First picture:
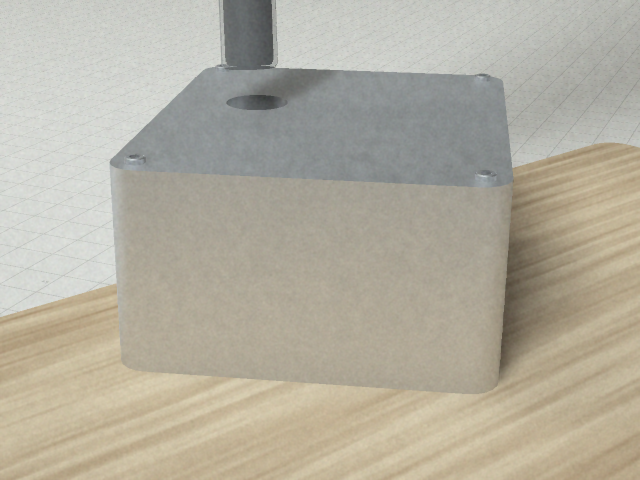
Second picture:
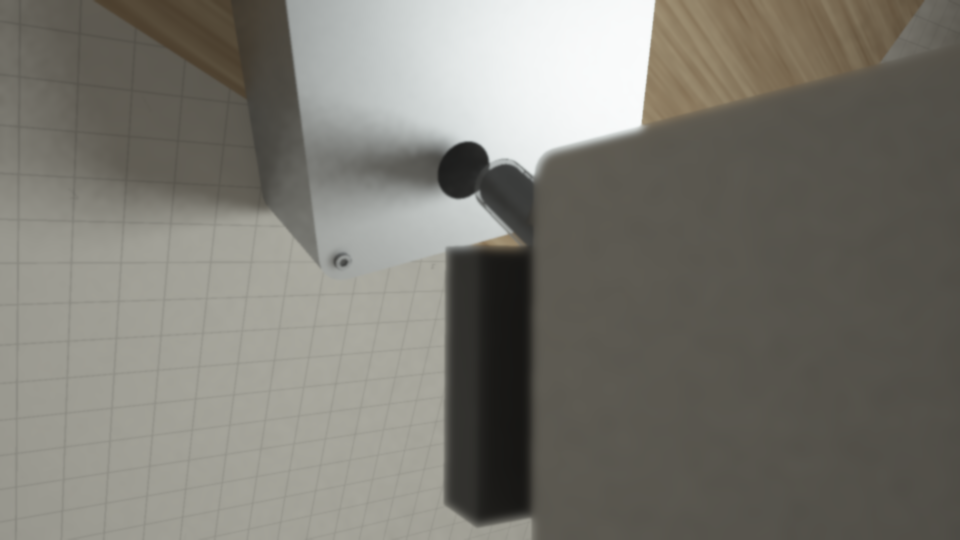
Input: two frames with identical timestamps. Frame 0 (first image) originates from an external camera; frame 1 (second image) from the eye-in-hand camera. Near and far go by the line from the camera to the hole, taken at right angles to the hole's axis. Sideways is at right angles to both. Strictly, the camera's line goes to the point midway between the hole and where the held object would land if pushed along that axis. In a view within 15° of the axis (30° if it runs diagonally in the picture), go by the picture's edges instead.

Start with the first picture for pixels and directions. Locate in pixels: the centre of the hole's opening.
[257, 102]
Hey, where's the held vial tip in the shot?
[249, 67]
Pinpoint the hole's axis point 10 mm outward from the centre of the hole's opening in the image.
[256, 62]
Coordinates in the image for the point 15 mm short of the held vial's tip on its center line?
[247, 4]
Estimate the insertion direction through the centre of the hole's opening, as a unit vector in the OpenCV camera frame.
[-0.01, 0.94, 0.35]
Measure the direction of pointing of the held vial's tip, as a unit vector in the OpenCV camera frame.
[0.02, 0.98, 0.22]
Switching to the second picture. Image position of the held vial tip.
[498, 183]
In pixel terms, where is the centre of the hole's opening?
[464, 170]
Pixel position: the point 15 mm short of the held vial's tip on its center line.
[526, 209]
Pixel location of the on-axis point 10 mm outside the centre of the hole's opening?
[485, 183]
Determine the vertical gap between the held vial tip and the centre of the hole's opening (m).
0.0095 m
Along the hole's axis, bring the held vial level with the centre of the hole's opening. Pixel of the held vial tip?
[478, 171]
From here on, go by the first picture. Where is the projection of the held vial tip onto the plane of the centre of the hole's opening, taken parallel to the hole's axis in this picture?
[250, 106]
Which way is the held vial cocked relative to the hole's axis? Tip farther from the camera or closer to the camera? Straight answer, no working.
Closer
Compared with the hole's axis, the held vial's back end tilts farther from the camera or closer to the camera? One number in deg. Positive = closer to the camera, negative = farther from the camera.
-8.0
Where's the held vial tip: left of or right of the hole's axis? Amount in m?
Left, 0.0017 m
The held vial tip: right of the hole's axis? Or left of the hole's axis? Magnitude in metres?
Left, 0.0017 m
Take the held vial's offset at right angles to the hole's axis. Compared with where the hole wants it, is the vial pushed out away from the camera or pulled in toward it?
Pulled in
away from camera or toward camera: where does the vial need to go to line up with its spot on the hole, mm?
away from camera, 3.9 mm
